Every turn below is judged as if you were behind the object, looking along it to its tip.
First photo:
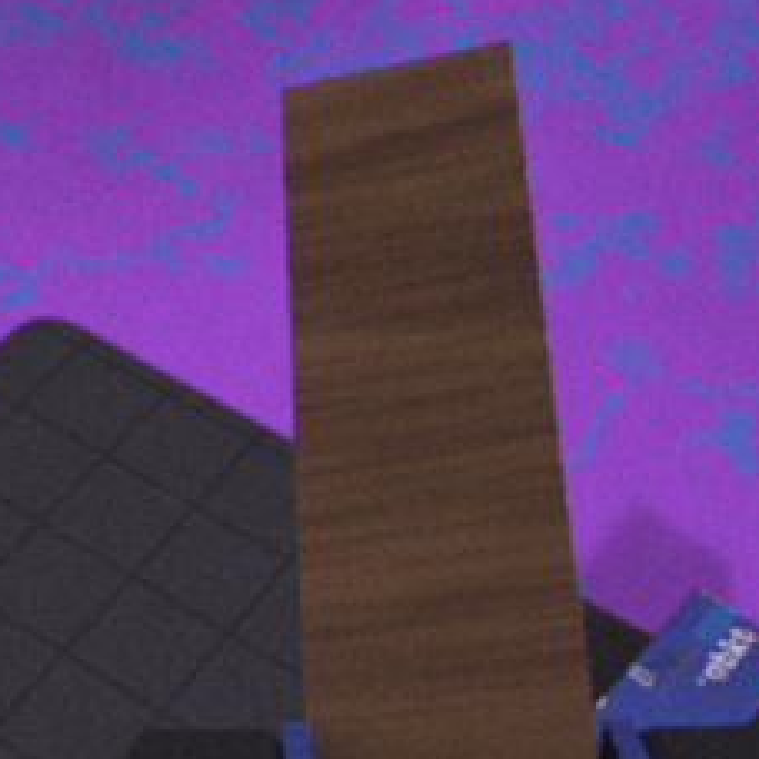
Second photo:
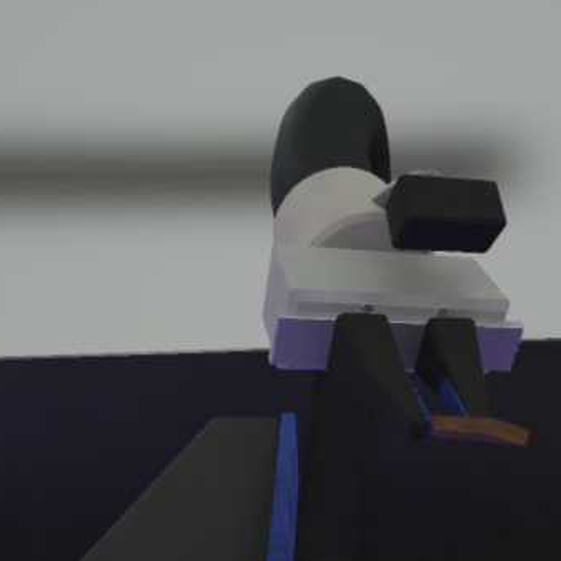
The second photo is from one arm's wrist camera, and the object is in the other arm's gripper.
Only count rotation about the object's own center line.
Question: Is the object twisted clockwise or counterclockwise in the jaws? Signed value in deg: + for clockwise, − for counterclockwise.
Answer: -15
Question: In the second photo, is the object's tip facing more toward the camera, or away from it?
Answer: toward
